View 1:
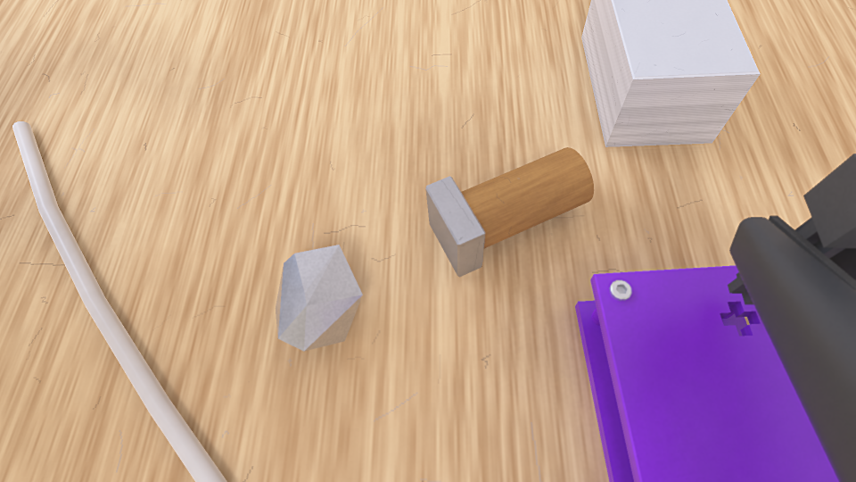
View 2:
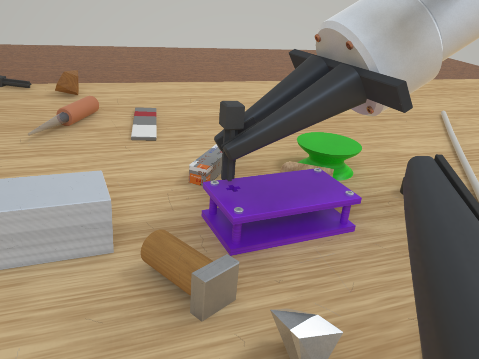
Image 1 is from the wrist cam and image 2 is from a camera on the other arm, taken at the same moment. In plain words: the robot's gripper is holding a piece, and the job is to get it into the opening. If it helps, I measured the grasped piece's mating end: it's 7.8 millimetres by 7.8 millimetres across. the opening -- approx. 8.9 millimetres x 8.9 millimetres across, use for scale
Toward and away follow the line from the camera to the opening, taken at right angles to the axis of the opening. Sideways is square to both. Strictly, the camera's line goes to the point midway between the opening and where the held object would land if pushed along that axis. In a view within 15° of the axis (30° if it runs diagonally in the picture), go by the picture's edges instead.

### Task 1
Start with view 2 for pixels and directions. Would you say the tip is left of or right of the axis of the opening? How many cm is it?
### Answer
left, 0.4 cm
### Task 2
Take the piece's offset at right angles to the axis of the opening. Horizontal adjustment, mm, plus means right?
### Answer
4 mm
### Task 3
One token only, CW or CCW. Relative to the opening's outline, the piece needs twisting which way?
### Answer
CCW
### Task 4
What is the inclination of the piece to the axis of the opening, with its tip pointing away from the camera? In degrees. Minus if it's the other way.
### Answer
-2
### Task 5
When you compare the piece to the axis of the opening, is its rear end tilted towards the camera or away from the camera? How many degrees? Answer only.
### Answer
away, 2 degrees
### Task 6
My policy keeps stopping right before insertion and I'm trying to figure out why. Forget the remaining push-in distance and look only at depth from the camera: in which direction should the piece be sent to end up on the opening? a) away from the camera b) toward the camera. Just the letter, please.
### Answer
a
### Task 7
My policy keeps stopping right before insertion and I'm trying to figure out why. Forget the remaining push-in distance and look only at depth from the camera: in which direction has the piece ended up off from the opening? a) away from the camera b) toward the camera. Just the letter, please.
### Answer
b
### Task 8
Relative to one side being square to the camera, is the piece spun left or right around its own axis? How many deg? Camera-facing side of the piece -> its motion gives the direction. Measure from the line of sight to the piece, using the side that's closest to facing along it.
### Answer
Hard to tell from this view: probably between 1 degree right and 37 degrees right. A closer look or another angle would help.
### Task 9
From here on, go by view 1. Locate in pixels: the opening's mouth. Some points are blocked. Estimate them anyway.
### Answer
(739, 318)
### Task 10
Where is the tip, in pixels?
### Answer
(744, 290)
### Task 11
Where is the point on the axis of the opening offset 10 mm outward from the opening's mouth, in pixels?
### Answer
(761, 303)
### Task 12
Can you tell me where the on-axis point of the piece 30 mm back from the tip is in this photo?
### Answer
(833, 228)
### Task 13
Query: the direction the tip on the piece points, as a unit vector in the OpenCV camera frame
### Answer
[0.01, 0.47, 0.88]
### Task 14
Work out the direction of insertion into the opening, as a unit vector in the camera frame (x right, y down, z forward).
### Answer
[0.06, 0.47, 0.88]
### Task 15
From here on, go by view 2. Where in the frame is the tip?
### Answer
(227, 179)
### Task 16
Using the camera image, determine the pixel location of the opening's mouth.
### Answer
(233, 188)
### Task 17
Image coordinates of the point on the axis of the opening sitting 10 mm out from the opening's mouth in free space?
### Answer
(234, 173)
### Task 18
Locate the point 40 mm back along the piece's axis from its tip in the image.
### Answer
(231, 113)
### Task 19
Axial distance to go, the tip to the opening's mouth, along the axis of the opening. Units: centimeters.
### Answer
0.7 cm
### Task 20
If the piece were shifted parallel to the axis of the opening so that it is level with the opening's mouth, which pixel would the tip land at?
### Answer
(226, 189)
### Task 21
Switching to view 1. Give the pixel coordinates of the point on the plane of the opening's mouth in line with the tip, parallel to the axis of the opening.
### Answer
(729, 301)
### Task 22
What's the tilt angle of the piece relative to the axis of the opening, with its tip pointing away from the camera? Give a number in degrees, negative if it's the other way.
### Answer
-2
